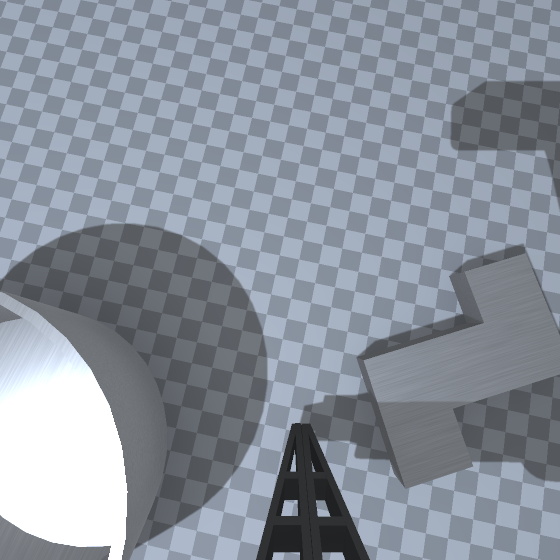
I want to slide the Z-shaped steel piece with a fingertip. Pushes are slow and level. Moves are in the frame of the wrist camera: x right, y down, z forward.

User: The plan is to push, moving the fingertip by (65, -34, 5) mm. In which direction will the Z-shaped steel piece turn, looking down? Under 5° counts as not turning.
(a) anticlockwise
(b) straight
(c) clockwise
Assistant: c

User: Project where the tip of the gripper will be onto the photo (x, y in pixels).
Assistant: (443, 351)

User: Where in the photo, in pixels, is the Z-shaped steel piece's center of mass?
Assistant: (460, 363)

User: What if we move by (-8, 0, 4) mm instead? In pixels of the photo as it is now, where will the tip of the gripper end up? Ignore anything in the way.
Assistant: (282, 426)

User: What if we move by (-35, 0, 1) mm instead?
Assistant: (221, 429)
